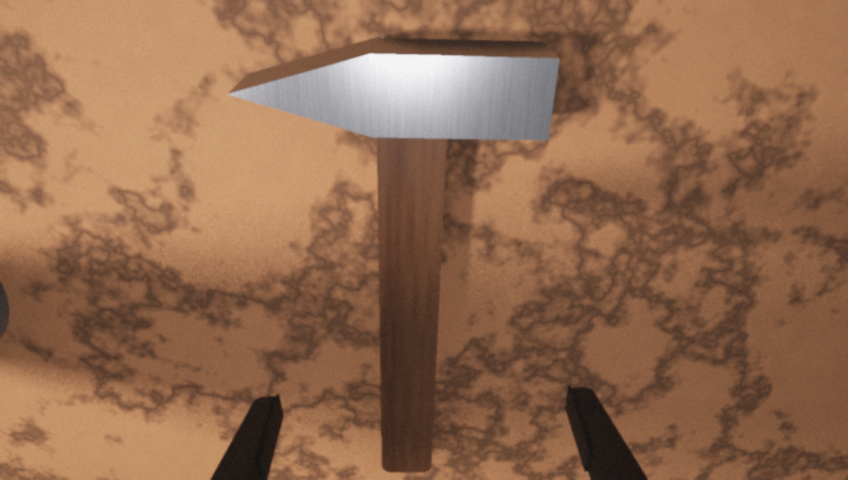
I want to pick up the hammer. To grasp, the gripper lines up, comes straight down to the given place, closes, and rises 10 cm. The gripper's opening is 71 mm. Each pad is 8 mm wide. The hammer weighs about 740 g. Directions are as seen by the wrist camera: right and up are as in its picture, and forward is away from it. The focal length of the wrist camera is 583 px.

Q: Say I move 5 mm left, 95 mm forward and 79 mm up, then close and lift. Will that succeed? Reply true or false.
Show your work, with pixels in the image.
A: Open fingertips: (325, 147) and (497, 142)
Their height above the table: 11 mm
Way in: clear.
The fingers overlap it by 12 mm from their tips.
Width at the pads: 27 mm
Once gripped, the pads press on it head-on.
Weight: about 740 g
Center of mass: (421, 115), 15 mm horizontally from the middle of where it's gripped
The pads can hold that.
Answer: true
